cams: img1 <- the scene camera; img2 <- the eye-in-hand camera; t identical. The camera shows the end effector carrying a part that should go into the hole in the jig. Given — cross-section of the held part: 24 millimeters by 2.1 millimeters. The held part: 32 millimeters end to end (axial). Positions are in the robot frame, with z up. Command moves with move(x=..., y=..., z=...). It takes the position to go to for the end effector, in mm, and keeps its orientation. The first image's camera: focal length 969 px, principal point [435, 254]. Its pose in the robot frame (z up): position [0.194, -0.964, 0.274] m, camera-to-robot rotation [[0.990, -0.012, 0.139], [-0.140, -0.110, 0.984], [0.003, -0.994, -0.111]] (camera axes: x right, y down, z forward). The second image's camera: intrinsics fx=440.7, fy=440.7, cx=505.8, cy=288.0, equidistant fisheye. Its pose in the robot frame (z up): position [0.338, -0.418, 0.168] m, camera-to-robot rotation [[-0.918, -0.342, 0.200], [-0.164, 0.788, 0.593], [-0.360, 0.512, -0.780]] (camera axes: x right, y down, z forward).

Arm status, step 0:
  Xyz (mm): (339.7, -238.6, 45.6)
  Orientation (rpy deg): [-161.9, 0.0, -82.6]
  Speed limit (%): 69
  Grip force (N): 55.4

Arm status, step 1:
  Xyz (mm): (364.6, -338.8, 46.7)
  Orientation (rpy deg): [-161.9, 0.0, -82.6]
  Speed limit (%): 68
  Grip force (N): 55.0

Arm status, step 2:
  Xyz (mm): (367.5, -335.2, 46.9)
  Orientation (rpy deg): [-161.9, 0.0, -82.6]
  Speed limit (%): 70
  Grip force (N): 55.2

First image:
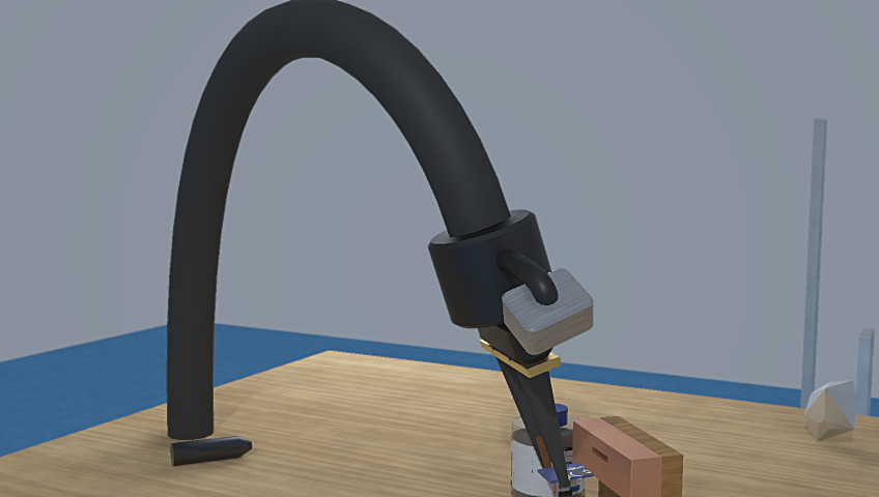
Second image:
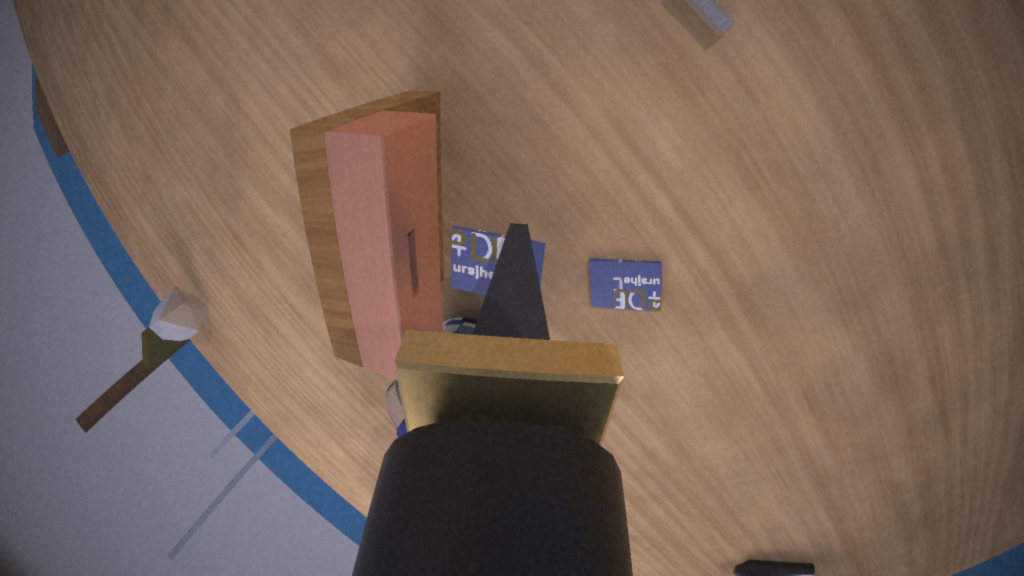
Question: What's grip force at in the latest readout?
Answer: 55.2 N
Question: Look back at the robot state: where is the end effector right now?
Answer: (367.5, -335.2, 46.9)
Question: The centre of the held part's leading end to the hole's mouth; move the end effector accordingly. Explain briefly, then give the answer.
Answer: Now at (367.5, -335.2, 46.9)
Move by (9.7, 1.5, 9.7)
x: 367.5 + 9.7 = 377.2
y: -335.2 + 1.5 = -333.7
z: 46.9 + 9.7 = 56.6
So: move(x=377.2, y=-333.7, z=56.6)
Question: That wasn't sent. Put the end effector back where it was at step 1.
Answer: move(x=364.6, y=-338.8, z=46.7)
